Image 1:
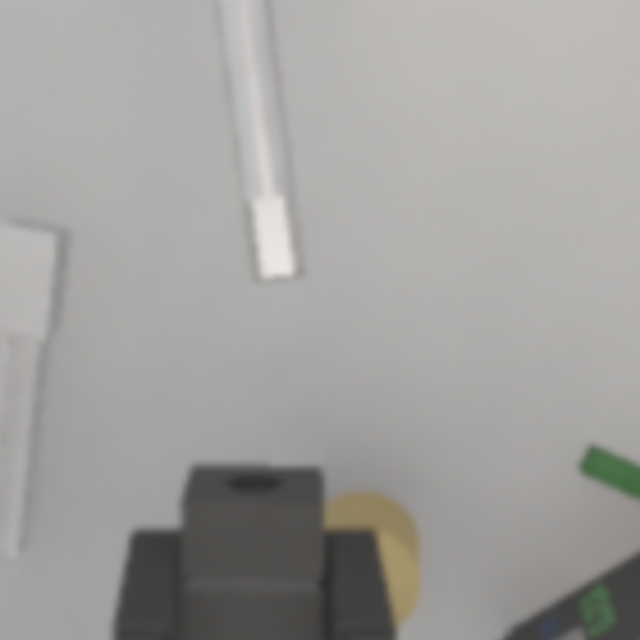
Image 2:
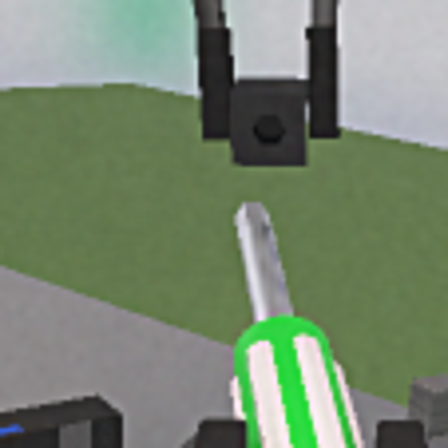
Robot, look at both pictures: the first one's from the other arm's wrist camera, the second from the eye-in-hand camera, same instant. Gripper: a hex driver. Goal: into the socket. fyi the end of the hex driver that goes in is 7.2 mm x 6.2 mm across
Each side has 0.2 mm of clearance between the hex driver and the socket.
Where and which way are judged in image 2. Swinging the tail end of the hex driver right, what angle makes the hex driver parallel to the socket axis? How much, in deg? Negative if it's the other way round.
-8
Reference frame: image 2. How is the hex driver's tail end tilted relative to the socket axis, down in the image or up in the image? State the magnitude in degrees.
down, 12°
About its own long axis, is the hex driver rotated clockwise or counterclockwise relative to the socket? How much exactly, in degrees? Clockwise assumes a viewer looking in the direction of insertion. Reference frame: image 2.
Unclear from this view: probably between 27° clockwise and 2° counterclockwise. A closer look or another angle would help.
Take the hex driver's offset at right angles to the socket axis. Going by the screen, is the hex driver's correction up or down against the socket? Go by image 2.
The correction is up on the screen.
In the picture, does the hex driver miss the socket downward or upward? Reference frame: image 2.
It misses downward in the picture.
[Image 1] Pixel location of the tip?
(279, 279)
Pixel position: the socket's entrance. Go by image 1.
(254, 483)
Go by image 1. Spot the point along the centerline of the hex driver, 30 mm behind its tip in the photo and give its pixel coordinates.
(247, 41)
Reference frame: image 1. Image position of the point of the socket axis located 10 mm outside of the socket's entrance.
(254, 405)
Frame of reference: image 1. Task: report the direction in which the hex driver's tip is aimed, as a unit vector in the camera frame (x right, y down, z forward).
[0.14, 0.98, 0.12]
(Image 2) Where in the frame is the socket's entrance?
(269, 130)
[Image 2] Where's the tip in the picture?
(251, 215)
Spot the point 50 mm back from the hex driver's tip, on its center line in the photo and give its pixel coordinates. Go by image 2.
(279, 346)
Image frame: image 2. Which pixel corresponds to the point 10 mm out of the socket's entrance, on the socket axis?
(267, 139)
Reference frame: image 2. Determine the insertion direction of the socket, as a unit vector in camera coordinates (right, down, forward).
[-0.05, -0.43, 0.90]
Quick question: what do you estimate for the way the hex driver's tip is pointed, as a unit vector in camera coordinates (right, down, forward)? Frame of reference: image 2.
[-0.19, -0.59, 0.78]
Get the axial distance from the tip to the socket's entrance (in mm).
23.5 mm
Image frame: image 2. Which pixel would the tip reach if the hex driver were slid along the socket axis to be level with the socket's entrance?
(257, 187)
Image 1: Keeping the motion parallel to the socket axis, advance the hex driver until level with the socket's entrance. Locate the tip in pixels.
(278, 454)
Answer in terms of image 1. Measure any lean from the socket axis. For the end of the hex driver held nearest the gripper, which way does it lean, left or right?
left
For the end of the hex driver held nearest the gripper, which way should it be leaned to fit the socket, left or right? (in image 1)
right
